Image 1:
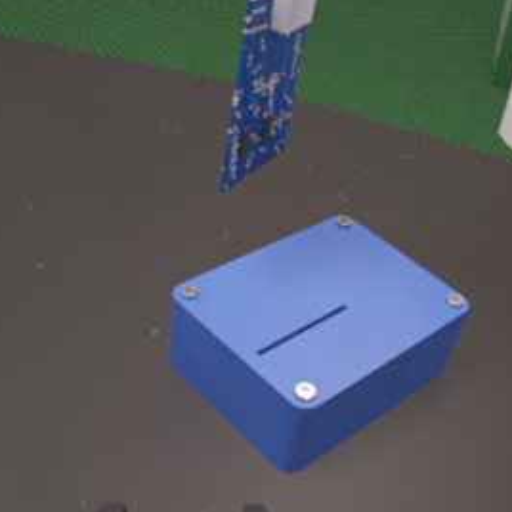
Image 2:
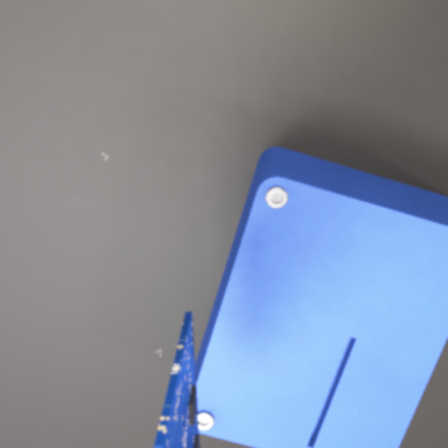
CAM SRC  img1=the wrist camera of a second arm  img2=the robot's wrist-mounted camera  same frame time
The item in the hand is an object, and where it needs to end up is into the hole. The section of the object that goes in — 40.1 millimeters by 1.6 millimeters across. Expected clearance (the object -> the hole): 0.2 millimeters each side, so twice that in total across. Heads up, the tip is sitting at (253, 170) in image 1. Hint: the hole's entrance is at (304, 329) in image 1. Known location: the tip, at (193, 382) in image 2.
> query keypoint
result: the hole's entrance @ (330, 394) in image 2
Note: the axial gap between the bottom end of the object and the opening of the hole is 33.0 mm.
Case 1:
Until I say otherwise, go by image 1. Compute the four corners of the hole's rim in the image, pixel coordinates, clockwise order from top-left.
(255, 352), (344, 304), (348, 307), (259, 356)
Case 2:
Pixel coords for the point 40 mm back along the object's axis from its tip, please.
(272, 59)
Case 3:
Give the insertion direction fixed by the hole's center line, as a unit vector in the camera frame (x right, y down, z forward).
[-0.11, 0.73, 0.67]
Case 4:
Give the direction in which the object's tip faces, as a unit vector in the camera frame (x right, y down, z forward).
[-0.14, 0.76, 0.63]
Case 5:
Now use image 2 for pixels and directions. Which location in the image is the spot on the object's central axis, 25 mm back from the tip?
(184, 433)
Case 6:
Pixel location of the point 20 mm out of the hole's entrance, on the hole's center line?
(335, 431)
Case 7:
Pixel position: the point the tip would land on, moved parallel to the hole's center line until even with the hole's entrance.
(202, 324)
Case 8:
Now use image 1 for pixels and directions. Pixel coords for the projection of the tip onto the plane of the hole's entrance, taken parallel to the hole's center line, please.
(242, 248)
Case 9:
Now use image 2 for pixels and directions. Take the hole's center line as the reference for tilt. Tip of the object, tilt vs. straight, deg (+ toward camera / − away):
-4°
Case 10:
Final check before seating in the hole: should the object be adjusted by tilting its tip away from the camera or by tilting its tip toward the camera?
It should be adjusted by tilting its tip 4° toward the camera.
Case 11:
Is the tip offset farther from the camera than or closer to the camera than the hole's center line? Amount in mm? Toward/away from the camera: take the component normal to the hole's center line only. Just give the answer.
closer, 23.4 mm
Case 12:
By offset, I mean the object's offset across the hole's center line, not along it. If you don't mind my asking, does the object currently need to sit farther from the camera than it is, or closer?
farther
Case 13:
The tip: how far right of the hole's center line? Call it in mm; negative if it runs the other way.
-38.3
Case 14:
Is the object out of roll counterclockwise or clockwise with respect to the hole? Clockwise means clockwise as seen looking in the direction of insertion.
counterclockwise
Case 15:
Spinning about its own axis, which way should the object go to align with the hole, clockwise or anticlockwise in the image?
It should go clockwise.
